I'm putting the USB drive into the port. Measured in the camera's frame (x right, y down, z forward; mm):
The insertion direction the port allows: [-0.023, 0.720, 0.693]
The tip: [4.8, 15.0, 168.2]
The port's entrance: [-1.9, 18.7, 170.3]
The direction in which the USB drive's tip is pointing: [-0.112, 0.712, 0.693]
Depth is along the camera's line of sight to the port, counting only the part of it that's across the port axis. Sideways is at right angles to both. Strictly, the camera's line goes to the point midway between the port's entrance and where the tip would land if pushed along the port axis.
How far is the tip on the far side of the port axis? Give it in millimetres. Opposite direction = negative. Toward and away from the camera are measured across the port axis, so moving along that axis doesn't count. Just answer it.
1.4
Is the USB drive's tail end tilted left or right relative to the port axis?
right
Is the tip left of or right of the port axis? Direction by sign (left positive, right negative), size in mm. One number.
-6.5
